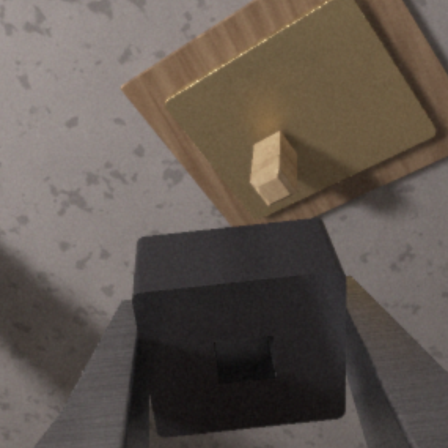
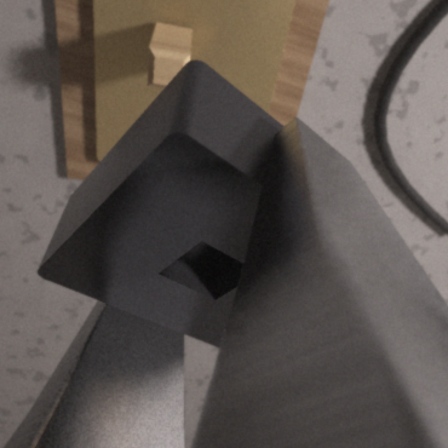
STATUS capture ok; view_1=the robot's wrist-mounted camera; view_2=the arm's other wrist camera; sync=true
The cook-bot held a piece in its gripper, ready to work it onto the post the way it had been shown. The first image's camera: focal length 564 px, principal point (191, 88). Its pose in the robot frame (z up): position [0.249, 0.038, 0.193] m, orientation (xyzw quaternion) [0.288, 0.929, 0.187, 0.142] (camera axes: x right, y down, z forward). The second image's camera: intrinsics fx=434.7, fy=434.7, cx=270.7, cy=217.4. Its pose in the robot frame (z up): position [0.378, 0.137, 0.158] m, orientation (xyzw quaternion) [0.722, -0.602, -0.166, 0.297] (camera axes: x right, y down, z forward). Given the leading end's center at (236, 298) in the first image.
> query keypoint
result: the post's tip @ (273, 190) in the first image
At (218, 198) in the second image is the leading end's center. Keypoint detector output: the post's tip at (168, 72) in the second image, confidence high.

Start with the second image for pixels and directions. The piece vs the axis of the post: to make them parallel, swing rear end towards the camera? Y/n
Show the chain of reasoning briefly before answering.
If it were straight, the piece would be seen about 36° from end-on
It's seen about 46° from end-on
Its rear end leans 46 - 36 = 10° away from the camera, so its leading end points towards the camera
Answer: Yes
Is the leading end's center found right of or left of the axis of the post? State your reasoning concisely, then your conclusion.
Leading end at (218, 198), post at (168, 72)
Gap along the axis ≈ 66.6 mm
Pushed straight on, it lands at (213, 80)
Its miss has a component of 45.8 px right
Scale that way ≈ 3.09 px/mm
Offset = 45.8 / 3.09 = 14.8 mm
Answer: Right
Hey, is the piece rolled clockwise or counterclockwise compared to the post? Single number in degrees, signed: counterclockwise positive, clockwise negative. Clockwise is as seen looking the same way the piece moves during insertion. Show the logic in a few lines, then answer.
Across its leading end, its midline runs from (120, 138) to (293, 245)
Matched to the post, that would run from (105, 180) to (321, 215)
So it's rolled about 30° clockwise
Answer: -30
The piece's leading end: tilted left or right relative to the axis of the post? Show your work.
Leading end at (218, 198)
10 mm back along its center line: (213, 234)
If it were straight, that would be at (219, 228)
The difference has a component of 4.6 px left
At about 5.01 px/mm, that's 4.6 / 5.01 = 0.9 mm
Its rear end leans asin(0.9 / 10) = 5° that way, so its leading end points right
Answer: Right
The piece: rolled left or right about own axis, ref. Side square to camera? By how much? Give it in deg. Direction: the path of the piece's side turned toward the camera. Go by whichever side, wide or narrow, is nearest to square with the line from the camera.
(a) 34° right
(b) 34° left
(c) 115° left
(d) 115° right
a
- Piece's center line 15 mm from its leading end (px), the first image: (243, 345)
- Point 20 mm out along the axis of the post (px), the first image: (272, 224)
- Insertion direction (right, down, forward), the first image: [0.16, -0.43, 0.89]
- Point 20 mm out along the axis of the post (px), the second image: (163, 98)
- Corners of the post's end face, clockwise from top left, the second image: (154, 56), (183, 61), (180, 87), (153, 83)
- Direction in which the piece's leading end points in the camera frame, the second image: [0.00, -0.75, 0.67]
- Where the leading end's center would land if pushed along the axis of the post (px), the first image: (251, 161)
